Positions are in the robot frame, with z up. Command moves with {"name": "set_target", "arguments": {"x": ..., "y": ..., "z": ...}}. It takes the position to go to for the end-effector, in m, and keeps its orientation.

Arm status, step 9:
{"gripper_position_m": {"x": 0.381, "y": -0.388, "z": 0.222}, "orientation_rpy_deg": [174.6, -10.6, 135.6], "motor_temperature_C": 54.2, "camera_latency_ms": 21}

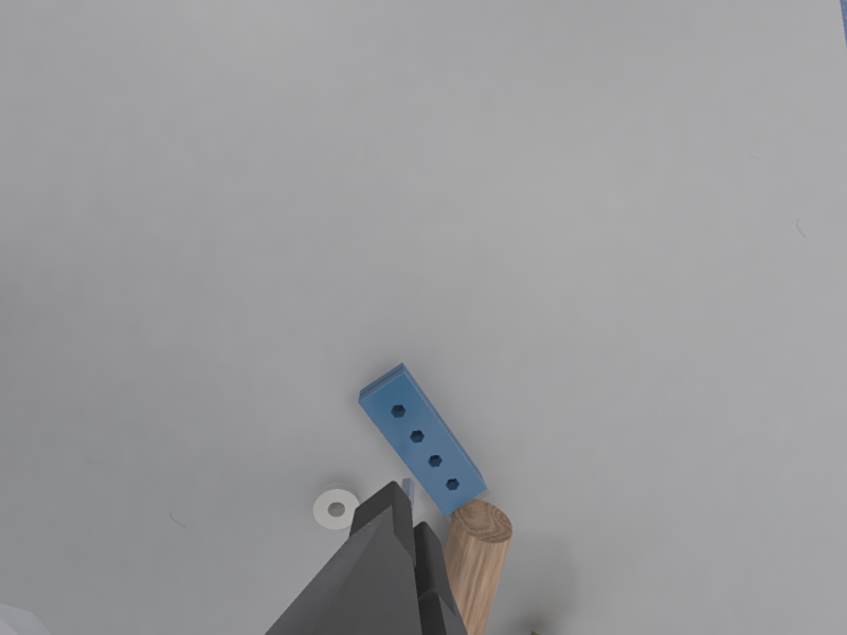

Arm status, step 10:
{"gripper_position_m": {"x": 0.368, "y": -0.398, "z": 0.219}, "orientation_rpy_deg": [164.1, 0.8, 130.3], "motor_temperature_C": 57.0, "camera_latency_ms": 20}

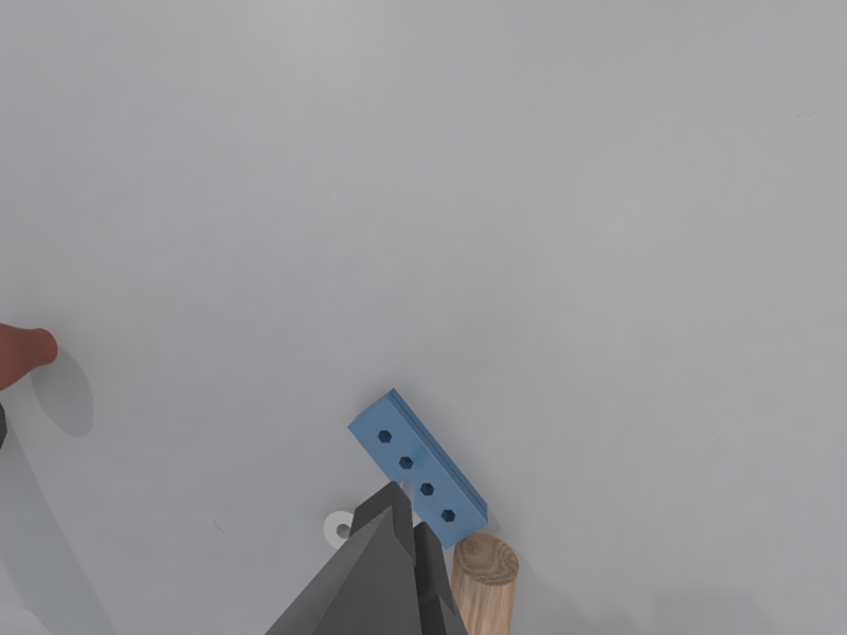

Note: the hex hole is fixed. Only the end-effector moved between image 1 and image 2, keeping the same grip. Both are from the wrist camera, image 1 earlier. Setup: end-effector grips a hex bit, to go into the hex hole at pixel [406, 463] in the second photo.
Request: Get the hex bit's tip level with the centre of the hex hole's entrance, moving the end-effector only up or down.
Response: {"name": "set_target", "arguments": {"x": 0.368, "y": -0.398, "z": 0.211}}

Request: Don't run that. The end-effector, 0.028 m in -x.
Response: {"name": "set_target", "arguments": {"x": 0.340, "y": -0.398, "z": 0.219}}
